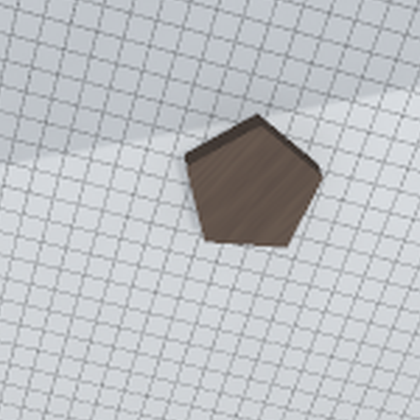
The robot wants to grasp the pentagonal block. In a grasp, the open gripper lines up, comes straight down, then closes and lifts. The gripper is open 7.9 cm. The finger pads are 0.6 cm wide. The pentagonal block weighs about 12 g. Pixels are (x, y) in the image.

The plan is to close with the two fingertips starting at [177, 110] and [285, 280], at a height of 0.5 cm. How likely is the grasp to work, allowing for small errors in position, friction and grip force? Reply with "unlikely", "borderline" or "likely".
likely
